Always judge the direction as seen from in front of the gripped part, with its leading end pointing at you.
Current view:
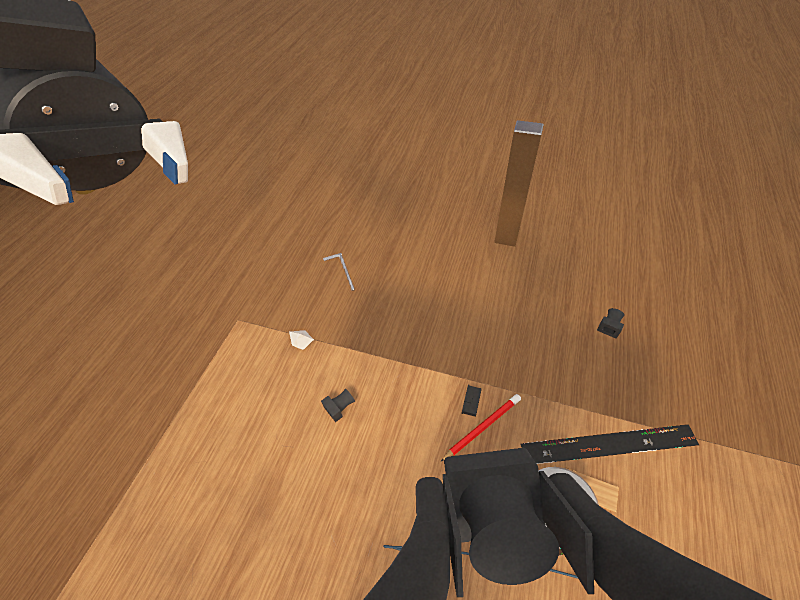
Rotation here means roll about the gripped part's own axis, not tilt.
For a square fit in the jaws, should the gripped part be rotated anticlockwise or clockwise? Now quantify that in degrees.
Anticlockwise, 5.4°
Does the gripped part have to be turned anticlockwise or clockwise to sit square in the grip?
Anticlockwise
